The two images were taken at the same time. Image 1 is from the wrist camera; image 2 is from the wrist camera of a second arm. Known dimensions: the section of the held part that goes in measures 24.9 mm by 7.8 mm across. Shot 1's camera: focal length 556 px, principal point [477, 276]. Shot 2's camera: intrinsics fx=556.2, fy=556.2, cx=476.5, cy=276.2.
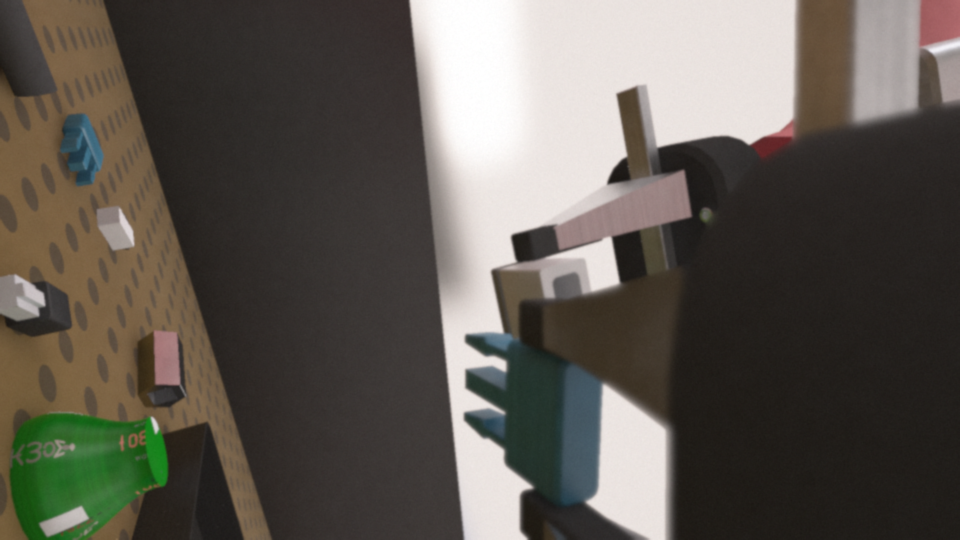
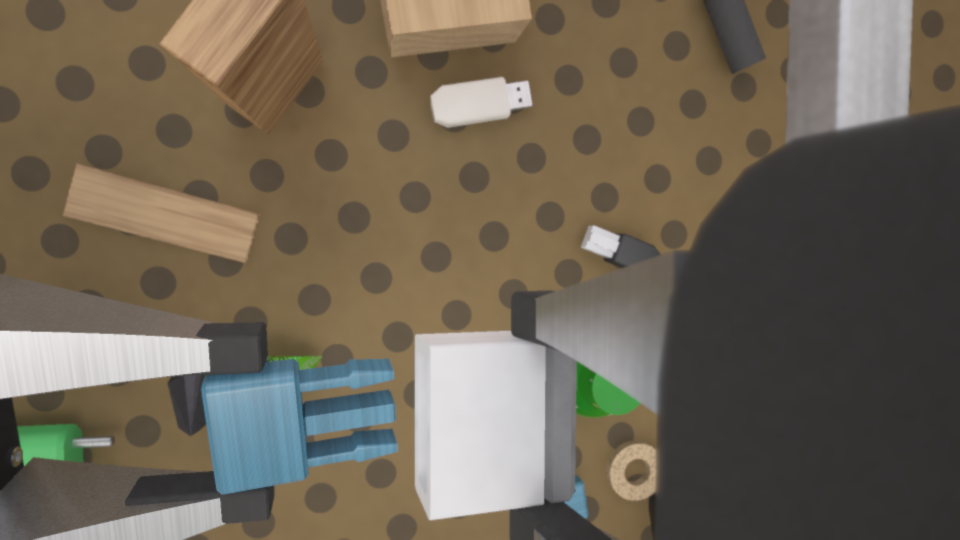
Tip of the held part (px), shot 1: [477, 376]
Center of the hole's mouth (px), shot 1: [573, 320]
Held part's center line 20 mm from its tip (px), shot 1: [519, 399]
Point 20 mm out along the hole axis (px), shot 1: [622, 328]
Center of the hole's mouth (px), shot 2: [422, 422]
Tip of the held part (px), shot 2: [393, 405]
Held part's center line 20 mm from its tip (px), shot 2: [310, 417]
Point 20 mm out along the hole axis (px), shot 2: [315, 431]
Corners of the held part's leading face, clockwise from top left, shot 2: [388, 357], [393, 370], [397, 452], [392, 436]
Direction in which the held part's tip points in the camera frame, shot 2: [0.95, -0.08, 0.29]
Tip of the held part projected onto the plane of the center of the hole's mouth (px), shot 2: [397, 404]
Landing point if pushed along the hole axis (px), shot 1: [475, 375]
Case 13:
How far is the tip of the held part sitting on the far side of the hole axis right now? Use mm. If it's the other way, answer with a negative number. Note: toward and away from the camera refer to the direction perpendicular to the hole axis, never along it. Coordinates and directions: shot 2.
+32.6
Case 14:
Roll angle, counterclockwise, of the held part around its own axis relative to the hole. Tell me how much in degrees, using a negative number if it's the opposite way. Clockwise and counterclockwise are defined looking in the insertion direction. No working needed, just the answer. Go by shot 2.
-13
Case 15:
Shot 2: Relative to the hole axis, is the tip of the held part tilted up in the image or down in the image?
Up
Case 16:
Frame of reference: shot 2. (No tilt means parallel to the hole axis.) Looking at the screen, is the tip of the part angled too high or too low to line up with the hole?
Too high
